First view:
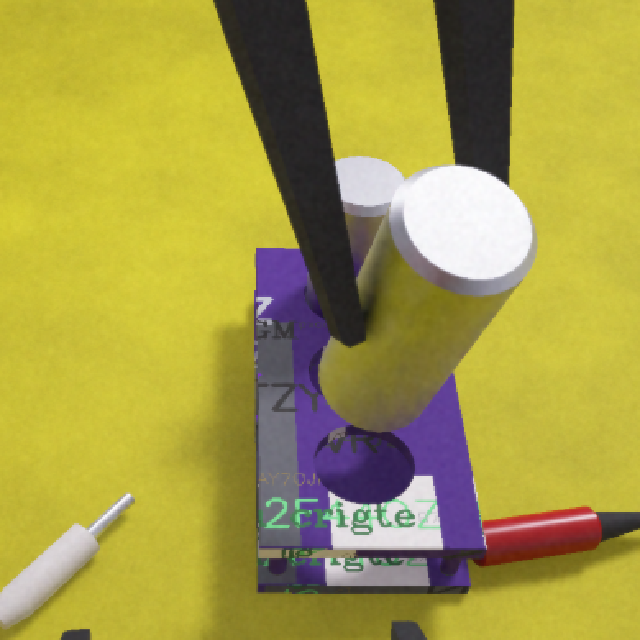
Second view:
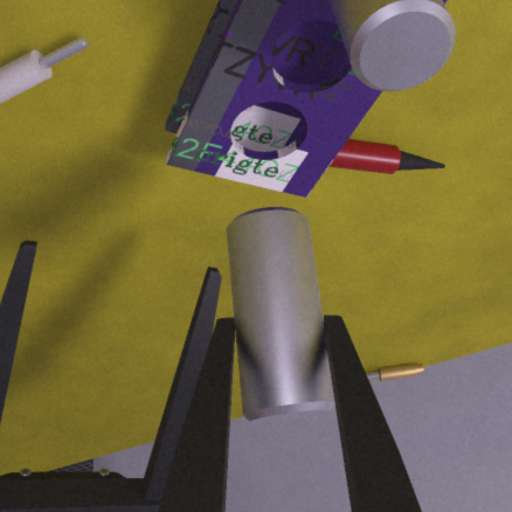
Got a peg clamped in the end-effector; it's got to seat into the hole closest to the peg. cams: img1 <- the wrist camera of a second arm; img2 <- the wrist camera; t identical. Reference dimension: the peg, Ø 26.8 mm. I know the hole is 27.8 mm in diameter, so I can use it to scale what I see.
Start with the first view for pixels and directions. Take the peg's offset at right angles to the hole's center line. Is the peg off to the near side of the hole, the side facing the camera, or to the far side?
near
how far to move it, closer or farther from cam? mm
farther, 6.2 mm
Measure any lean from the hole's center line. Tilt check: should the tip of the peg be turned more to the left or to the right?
right
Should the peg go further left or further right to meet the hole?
right
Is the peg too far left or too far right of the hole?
left
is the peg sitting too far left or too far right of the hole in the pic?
too far left
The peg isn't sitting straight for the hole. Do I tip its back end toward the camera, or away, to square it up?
Away
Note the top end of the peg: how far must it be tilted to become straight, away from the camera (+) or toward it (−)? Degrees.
14°
